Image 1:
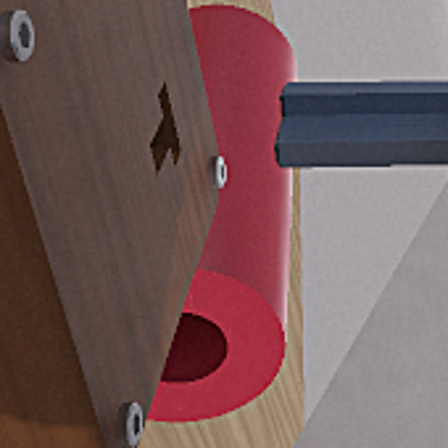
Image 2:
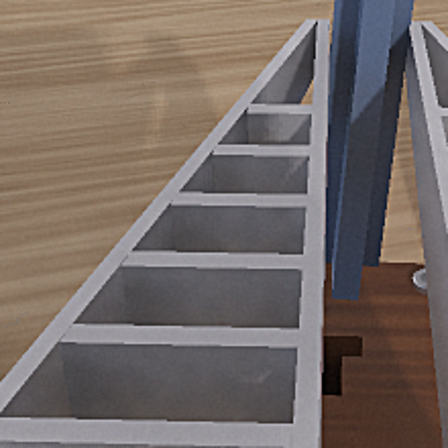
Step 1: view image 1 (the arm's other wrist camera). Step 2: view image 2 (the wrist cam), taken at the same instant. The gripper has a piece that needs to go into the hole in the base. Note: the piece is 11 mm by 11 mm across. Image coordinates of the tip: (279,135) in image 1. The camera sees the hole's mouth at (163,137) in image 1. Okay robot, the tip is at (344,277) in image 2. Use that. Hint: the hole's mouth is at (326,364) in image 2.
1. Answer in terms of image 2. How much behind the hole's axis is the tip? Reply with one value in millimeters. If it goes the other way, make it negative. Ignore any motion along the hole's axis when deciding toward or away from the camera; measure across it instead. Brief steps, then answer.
Image 2: tip at (344,277), hole at (326,364)
Image 1: tip at (279,135), hole at (163,137)
Let g be the gap along the axis, d the offset away from image 2's camera, and s the offset to the right in image 2
s ≈ 2.5 mm
In image 2 it looks 12.4 mm out along the axis: 0.68 g + 0.73 d - 0.01 s = 12.4
In image 1 it looks 15.8 mm out along the axis: 0.96 g + 0.25 d + 0.15 s = 15.8
Solving: g = 15.4 mm, d = 2.7 mm
So: 2.7

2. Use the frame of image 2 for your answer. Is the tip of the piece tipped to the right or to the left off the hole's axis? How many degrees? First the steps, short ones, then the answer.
Tip at (344,277)
30 mm back along its center line: (363,113)
If it were straight, that would be at (347,112)
The difference has a component of 15.2 px to the right
At about 6.91 px/mm, that's 15.2 / 6.91 = 2.2 mm
Its back end leans asin(2.2 / 30) = 4° that way, so its tip points to the left
So: 4° left

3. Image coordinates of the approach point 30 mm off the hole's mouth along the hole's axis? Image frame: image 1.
(377,121)

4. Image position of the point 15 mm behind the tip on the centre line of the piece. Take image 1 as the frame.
(384,133)

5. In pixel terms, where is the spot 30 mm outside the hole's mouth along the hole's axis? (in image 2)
(328,211)

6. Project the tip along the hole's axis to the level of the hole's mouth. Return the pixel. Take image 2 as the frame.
(342,351)

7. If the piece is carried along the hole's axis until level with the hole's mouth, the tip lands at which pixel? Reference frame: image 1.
(171,143)
